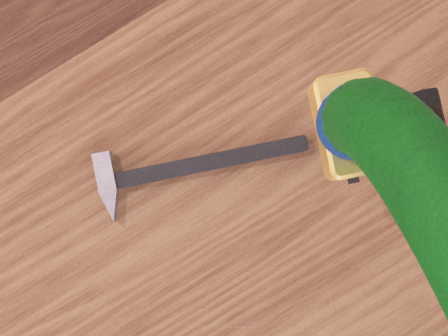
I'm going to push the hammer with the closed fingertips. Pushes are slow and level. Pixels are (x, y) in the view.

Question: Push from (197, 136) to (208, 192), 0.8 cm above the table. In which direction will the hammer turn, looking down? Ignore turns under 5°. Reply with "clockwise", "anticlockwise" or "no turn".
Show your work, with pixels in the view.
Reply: In the view, it goes mostly down.
The center of mass is at (123, 177).
The push's line passes right of the center of mass.
Pushing down, right of the center of mass, turns it clockwise.
Answer: clockwise
